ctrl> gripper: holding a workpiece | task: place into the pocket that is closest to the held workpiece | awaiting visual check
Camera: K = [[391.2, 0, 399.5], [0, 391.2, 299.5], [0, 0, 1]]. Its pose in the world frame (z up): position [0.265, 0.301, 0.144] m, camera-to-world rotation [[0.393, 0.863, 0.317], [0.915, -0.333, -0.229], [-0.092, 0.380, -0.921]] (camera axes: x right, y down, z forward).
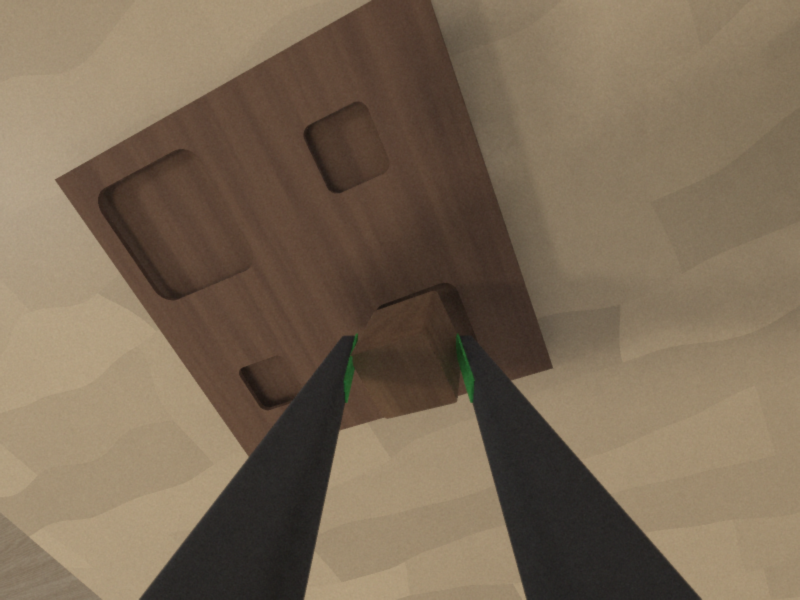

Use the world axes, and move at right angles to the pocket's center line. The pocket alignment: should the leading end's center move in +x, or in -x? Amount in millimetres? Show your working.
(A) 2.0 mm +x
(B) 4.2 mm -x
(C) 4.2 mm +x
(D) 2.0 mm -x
Move right ≈ 3.5 mm, along [0.44, 0.90, 0.00]
Move away from the camera ≈ 3.0 mm, along [0.90, -0.44, 0.00]
x: 3.5 × 0.44 + 3.0 × 0.9 = 4.2 mm
Answer: C
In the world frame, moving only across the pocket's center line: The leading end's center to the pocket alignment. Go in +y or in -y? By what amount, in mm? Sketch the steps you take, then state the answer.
Move right ≈ 3.5 mm, along [0.44, 0.90, 0.00]
Move away from the camera ≈ 3.0 mm, along [0.90, -0.44, 0.00]
y: 3.5 × 0.9 + 3.0 × -0.44 = 1.8 mm
Answer: +y, 1.8 mm
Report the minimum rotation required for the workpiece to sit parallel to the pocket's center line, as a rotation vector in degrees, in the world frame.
[-7, -1, 0]
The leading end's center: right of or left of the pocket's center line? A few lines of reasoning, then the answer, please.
Leading end at [418, 330], pocket at [427, 331]
Gap along the axis ≈ 5.9 mm
Pushed straight in, it lands at [418, 323]
Its miss has a component of 9.1 px left
Scale that way ≈ 2.63 px/mm
Offset = 9.1 / 2.63 = 3.5 mm
Answer: Left
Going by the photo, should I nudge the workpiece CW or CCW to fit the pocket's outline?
Nudge it 2° CW.
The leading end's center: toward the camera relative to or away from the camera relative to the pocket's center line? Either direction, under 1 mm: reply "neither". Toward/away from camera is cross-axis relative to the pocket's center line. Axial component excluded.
Toward
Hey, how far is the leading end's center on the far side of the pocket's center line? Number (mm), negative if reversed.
-3.0
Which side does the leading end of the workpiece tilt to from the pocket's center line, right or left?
Right
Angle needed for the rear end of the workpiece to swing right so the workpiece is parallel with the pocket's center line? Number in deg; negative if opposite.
6
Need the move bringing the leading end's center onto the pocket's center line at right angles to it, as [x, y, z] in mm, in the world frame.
[4.3, 1.8, 0.0]
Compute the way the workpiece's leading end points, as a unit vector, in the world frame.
[-0.02, 0.12, -0.99]
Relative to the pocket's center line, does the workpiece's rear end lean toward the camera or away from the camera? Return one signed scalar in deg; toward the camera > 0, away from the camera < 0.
-4
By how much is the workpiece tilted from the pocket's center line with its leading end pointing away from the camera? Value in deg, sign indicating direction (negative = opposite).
-4
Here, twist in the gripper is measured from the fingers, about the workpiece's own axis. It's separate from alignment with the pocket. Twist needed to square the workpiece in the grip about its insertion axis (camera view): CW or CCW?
CW
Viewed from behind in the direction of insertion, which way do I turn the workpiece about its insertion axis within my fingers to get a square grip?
Clockwise
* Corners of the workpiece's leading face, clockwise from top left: [372, 311], [436, 289], [464, 349], [401, 367]
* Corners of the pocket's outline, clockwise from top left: [370, 308], [452, 278], [482, 353], [404, 378]
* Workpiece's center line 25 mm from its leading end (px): [405, 371]
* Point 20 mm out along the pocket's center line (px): [425, 358]
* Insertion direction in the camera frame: [0.09, -0.38, 0.92]
